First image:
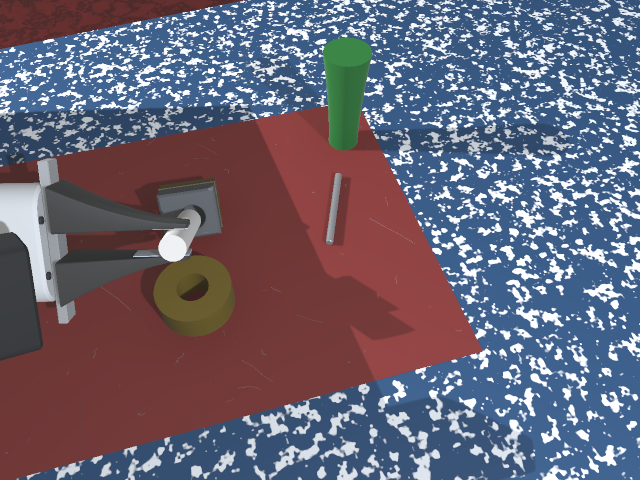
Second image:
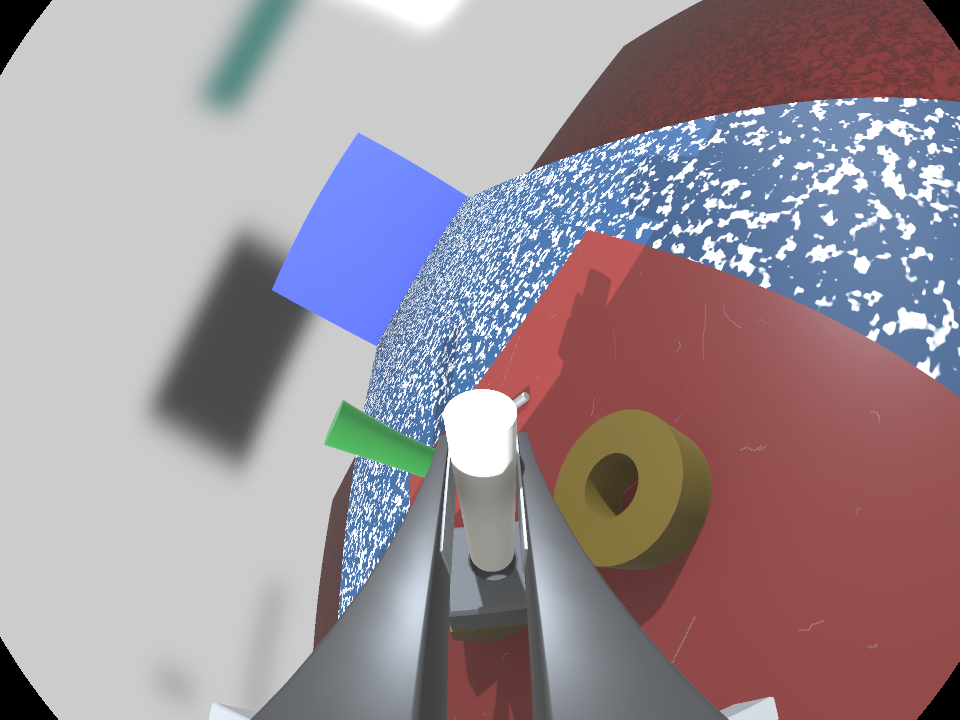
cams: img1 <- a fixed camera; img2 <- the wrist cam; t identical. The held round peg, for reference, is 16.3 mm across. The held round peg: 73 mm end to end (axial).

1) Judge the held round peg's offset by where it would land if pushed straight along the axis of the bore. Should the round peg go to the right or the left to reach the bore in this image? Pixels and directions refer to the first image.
The right

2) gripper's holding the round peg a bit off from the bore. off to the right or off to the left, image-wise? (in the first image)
to the left

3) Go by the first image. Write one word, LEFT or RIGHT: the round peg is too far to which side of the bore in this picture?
LEFT

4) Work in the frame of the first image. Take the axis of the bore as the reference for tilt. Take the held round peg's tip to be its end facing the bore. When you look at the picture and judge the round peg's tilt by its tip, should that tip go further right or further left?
The tip should go further left.

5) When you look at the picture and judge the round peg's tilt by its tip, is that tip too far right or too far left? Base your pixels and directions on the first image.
The tip is too far right.

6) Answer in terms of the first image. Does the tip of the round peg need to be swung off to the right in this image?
No.
